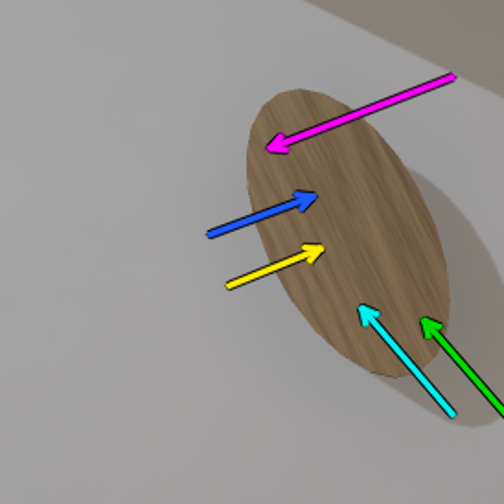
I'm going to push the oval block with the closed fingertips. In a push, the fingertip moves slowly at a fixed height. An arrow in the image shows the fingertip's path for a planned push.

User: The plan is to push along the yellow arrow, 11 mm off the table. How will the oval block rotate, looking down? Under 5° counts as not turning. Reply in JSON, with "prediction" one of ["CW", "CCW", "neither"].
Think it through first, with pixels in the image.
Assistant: The push goes from (228, 285) to (320, 248).
In the image, it goes mostly right.
The center of mass is at (348, 235).
The push's line passes through the center of mass.
Pushing right, through the center of mass, slides it with almost no turn.
Answer: {"prediction": "neither"}
